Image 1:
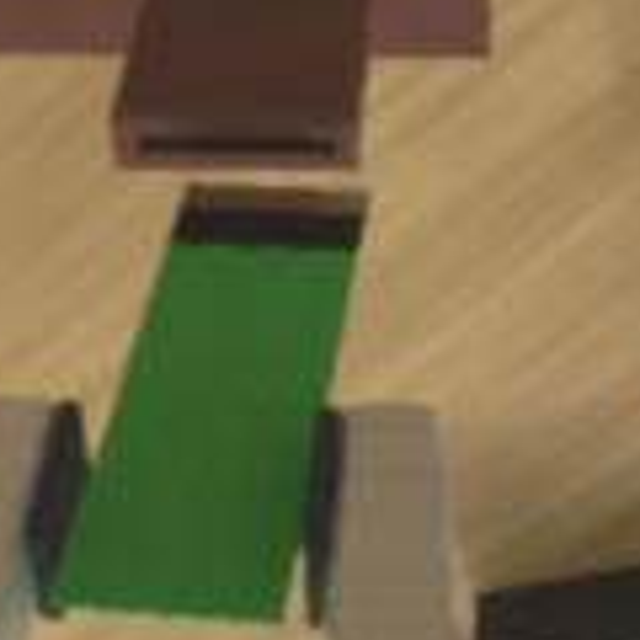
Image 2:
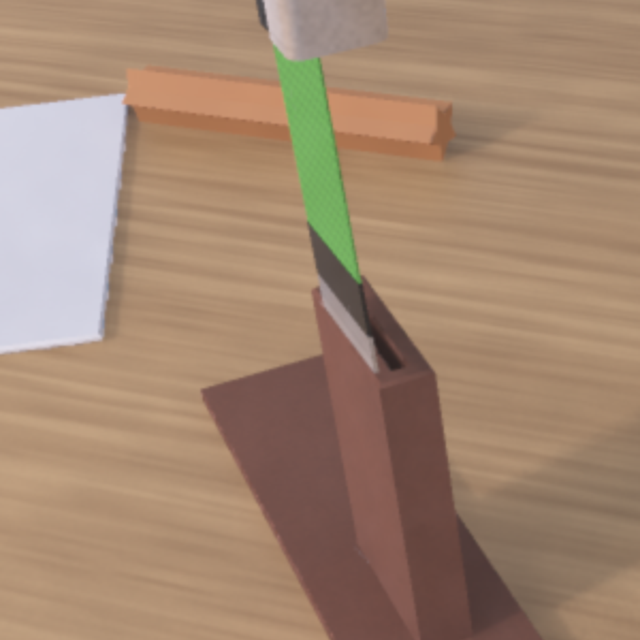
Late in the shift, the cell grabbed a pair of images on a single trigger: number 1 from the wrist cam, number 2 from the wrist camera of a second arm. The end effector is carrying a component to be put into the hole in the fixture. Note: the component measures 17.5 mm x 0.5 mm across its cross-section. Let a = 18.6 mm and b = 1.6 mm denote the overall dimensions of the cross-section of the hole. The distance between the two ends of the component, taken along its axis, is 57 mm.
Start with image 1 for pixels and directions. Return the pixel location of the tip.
(279, 188)
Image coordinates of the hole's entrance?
(233, 145)
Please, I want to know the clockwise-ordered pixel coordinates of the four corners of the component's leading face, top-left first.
(190, 182), (368, 190), (368, 194), (190, 186)
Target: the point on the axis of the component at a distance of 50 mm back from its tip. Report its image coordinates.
(180, 552)
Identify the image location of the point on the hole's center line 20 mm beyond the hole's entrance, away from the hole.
(209, 269)
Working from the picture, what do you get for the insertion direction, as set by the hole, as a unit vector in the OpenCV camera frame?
[0.03, -0.50, 0.87]
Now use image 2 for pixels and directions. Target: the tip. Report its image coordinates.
(350, 337)
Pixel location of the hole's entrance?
(370, 326)
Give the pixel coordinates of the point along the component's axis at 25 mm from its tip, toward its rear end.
(307, 110)
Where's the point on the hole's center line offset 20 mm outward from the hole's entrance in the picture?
(342, 157)
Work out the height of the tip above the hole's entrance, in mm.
2.0 mm
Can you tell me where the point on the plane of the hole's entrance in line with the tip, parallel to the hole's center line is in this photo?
(353, 354)
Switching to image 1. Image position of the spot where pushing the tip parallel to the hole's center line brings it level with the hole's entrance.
(280, 176)
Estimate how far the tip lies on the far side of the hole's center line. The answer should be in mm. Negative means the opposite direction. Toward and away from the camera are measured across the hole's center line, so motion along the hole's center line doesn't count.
+2.5
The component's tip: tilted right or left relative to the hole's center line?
right
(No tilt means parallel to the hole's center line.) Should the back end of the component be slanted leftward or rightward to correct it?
It should be slanted rightward.
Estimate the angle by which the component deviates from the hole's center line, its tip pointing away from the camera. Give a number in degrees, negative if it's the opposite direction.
-1
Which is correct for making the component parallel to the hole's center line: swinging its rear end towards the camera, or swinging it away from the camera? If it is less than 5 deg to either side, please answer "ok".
ok
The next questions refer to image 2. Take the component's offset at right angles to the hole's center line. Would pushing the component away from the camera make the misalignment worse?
No
